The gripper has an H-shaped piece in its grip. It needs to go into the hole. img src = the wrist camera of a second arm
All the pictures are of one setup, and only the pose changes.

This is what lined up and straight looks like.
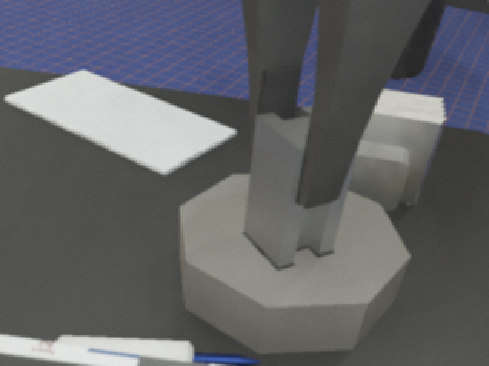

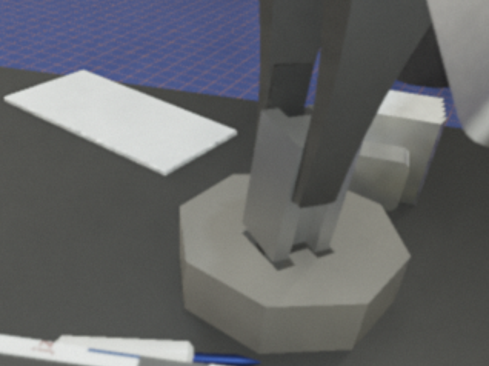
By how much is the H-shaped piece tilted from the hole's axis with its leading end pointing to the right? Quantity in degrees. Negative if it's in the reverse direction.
-3

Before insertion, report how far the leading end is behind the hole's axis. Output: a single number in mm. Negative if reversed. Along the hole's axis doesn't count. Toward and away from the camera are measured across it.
2.0
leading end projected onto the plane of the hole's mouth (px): [284, 238]
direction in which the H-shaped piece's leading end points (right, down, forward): [-0.12, 0.70, 0.70]
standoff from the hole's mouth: 1.3 mm

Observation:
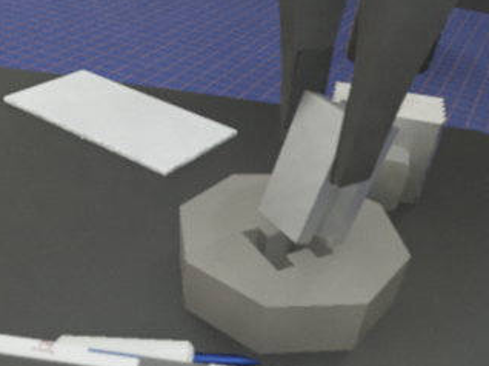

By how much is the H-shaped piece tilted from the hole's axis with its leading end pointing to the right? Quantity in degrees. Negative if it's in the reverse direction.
-12

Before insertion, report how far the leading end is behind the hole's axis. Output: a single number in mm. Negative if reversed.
4.5
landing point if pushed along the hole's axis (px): [298, 236]
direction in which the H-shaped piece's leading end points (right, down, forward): [-0.32, 0.81, 0.49]
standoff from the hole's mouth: 5.1 mm

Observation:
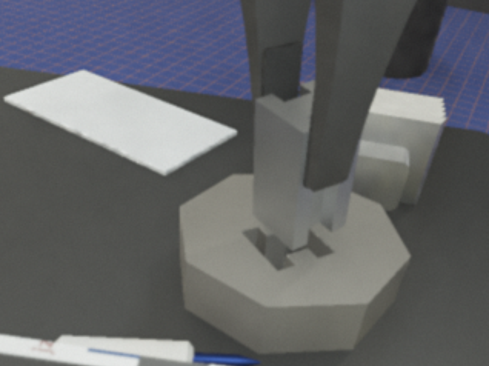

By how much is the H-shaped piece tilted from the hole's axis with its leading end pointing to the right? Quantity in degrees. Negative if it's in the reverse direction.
4

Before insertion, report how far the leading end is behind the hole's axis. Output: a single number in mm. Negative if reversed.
2.7
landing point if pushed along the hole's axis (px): [294, 238]
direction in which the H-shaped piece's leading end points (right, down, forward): [0.01, 0.68, 0.74]
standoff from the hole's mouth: 9.6 mm

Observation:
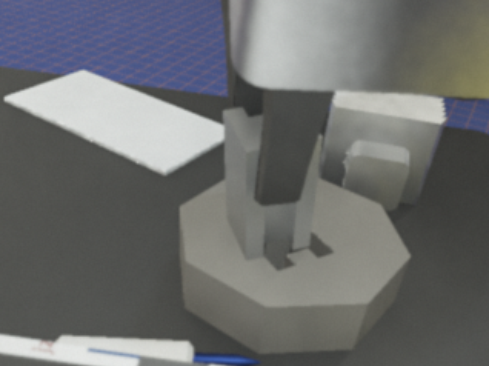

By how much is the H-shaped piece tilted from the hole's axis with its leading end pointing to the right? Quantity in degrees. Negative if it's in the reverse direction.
4

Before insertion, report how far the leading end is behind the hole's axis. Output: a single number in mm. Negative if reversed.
0.4
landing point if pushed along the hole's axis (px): [266, 237]
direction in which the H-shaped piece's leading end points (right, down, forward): [0.02, 0.65, 0.76]
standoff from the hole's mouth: 2.9 mm
